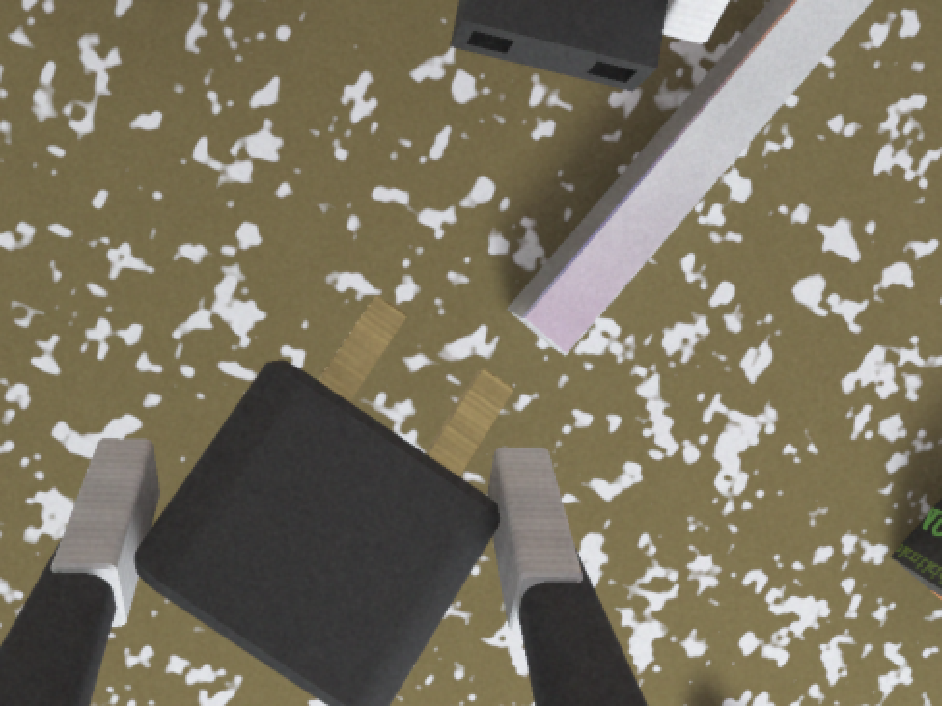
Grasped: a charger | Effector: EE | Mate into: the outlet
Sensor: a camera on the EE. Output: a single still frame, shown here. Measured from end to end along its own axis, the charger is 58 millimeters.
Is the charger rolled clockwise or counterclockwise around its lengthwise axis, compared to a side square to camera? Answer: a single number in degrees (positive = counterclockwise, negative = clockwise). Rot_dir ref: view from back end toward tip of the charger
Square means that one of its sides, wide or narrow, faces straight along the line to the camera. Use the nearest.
-7

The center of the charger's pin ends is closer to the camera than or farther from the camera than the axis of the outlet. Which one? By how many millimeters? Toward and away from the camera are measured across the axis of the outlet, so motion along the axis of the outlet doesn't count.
5.5 mm farther

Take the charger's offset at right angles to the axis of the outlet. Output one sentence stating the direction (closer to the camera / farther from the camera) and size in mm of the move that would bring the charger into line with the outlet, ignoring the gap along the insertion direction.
Move it 5.5 mm closer to the camera.

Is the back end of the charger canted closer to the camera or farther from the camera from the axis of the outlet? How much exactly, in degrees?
6° closer

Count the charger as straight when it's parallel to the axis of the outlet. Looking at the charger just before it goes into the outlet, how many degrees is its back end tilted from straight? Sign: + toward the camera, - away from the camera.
+6°

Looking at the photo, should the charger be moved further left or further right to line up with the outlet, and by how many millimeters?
Further right, 9.4 mm

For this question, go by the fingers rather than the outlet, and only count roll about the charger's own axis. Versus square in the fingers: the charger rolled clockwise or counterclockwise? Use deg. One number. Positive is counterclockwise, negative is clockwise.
-7

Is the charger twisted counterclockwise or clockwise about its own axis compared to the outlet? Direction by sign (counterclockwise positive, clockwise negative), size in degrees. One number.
-1
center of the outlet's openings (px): x=551, y=57
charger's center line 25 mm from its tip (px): x=363, y=465
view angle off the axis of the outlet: 62°
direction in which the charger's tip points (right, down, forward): [0.55, -0.81, 0.18]
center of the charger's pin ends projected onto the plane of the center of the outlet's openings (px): x=495, y=64
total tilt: 22°
